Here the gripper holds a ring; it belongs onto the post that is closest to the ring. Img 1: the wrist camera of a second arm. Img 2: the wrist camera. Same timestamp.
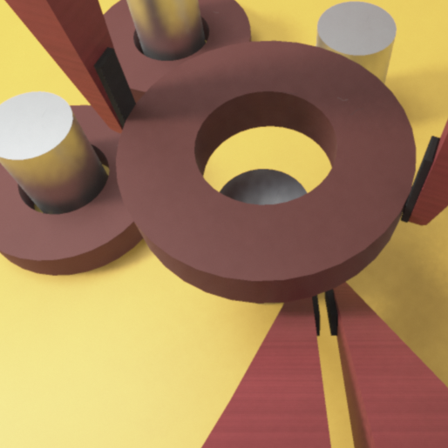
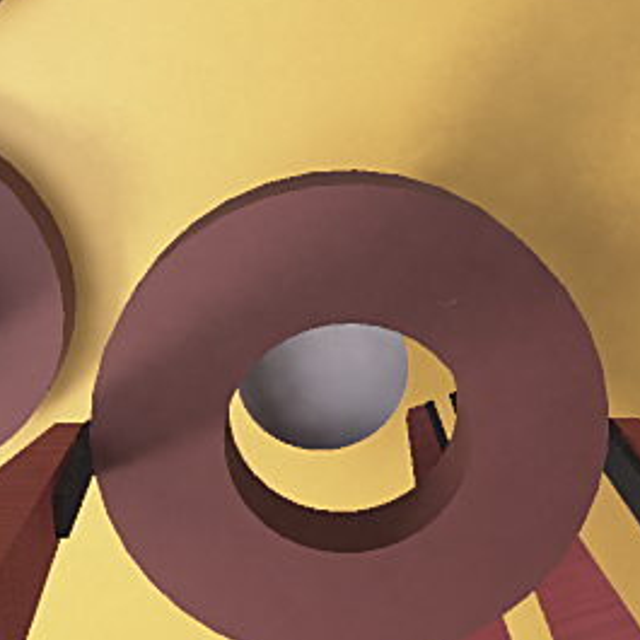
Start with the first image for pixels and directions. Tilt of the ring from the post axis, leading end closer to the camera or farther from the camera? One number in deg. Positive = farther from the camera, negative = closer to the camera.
-0.1
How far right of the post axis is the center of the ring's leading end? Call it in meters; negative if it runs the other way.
+0.0020
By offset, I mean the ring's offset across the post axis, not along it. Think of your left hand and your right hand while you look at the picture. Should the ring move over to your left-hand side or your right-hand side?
It should move over to the left-hand side.
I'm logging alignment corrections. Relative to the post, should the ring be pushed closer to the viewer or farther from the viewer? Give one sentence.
It should be pushed farther from the viewer.
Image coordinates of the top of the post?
[262, 208]
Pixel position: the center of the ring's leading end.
[268, 176]
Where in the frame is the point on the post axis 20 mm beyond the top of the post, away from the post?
[258, 162]
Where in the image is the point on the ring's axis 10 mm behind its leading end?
[266, 150]
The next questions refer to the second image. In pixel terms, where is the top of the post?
[321, 370]
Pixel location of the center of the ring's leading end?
[342, 408]
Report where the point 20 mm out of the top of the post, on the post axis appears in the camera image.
[327, 420]
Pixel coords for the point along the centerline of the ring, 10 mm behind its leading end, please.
[346, 436]
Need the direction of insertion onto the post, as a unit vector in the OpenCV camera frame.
[0.01, -0.30, 0.95]
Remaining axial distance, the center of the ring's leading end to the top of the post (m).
0.0155 m
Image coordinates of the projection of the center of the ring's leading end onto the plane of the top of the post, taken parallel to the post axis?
[336, 370]
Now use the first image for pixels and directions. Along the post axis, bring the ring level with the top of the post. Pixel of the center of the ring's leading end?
[270, 211]
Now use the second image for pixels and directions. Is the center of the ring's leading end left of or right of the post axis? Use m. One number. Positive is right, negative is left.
+0.0023
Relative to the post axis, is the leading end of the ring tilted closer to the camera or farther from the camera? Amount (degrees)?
0.0 degrees
